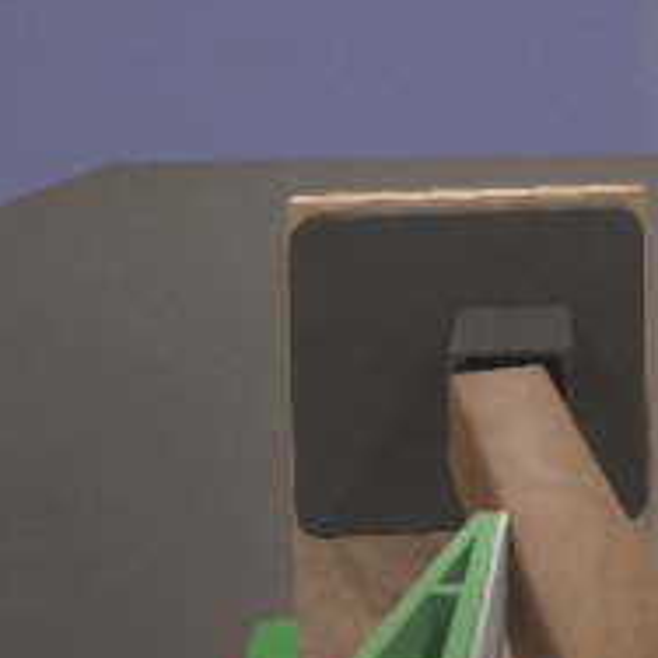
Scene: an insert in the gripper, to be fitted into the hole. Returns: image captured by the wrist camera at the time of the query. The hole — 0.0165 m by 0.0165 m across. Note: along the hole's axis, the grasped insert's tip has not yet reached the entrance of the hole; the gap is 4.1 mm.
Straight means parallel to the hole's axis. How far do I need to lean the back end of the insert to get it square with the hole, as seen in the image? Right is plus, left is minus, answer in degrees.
-13.9°
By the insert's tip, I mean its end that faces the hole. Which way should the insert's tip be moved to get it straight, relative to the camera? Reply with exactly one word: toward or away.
away
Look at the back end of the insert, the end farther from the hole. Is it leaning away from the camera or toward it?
Away
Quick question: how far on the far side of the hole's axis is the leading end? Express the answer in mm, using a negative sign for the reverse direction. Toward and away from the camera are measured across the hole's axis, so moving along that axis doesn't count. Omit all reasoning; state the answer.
-0.8
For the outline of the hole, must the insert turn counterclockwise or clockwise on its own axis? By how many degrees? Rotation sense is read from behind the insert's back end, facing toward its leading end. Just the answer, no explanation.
Counterclockwise, 1.9 degrees
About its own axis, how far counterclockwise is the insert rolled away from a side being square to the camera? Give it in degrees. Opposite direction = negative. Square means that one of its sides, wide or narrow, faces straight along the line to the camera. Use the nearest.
-22.7
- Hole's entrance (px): (512, 410)
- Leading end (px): (497, 415)
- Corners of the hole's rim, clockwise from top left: (458, 361), (562, 356), (565, 459), (460, 465)
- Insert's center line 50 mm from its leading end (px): (590, 630)
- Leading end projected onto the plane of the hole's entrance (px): (497, 405)
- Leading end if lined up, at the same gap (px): (511, 420)
